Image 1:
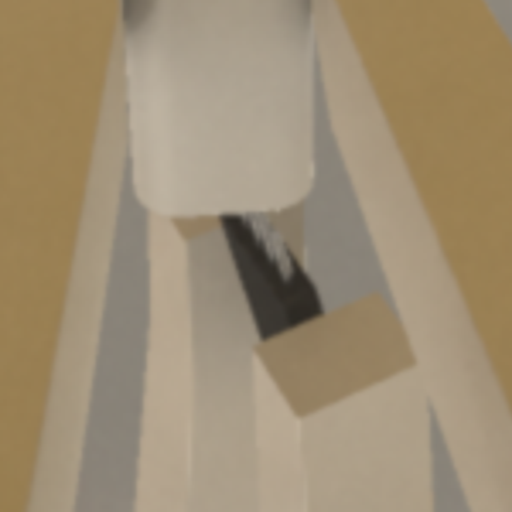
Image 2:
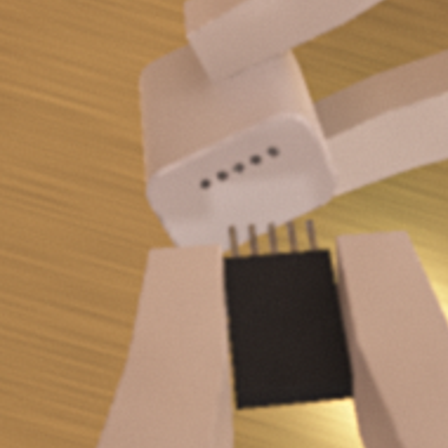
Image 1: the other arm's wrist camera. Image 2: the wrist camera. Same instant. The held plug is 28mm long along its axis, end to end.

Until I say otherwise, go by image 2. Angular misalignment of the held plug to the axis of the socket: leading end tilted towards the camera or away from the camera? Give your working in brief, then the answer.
If it were straight, the held plug would be seen about 31° from end-on
It's seen about 44° from end-on
Its tail end leans 44 - 31 = 13° away from the camera, so its leading end points towards the camera
So: Towards

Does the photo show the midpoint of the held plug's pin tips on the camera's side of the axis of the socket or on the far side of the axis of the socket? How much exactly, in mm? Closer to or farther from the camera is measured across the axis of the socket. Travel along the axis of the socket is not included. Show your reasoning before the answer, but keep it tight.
Image 2: leading end at (271, 225), socket at (238, 168)
Image 1: leading end at (249, 199), socket at (184, 132)
Let g be the gap along the axis, d the offset away from image 2's camera, and s the offset to the right in image 2
s ≈ 2.5 mm
In image 2 it looks 8.1 mm out along the axis: 0.48 g + 0.88 d - 0.01 s = 8.1
In image 1 it looks 6.3 mm out along the axis: 0.76 g - 0.18 d + 0.62 s = 6.3
Solving: g = 7.5 mm, d = 5.2 mm
So: Far side, 5.2 mm

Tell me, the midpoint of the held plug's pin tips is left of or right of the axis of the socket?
Right

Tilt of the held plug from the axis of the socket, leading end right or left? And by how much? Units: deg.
Right, 3°

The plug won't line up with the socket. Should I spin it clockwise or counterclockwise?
Spin it 23° counterclockwise.

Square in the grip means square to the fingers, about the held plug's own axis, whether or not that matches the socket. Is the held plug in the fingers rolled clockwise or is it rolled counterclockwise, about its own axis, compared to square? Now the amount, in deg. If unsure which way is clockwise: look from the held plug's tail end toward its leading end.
Clockwise, 1°
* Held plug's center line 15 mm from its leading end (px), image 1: (282, 301)
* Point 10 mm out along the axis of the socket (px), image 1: (188, 217)
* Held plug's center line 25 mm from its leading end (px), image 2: (292, 375)
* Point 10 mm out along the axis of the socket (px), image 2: (246, 205)
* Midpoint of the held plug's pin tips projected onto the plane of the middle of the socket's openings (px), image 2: (264, 197)
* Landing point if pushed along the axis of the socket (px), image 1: (247, 136)

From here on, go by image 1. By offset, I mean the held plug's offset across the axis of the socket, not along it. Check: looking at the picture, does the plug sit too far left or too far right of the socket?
Too far right

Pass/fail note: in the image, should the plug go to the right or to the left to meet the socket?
To the left

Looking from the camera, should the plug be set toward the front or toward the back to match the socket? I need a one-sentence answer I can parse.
It should be set toward the back.
